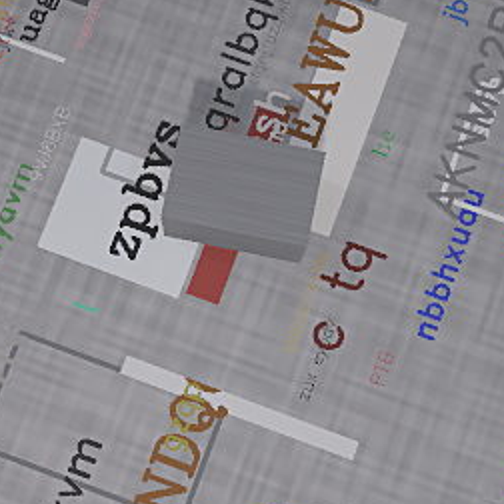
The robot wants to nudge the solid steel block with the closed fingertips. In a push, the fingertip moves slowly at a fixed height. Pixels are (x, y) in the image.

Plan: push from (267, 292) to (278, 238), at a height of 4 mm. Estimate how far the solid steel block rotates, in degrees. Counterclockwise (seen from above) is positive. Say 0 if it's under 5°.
18
